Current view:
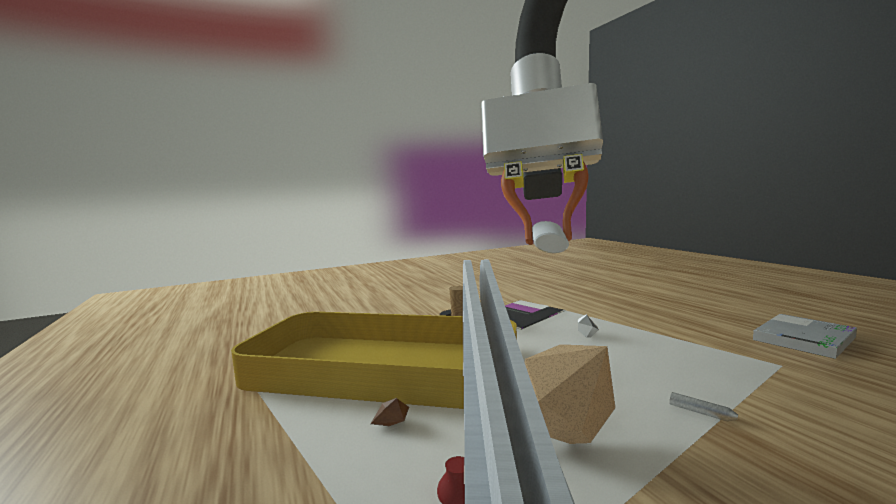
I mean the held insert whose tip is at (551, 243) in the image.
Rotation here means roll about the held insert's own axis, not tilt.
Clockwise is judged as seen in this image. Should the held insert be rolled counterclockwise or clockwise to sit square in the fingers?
Counterclockwise
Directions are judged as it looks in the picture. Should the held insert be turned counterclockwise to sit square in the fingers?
Yes
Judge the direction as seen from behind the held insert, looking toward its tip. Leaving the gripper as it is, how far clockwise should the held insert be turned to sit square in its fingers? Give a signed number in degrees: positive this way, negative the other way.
12
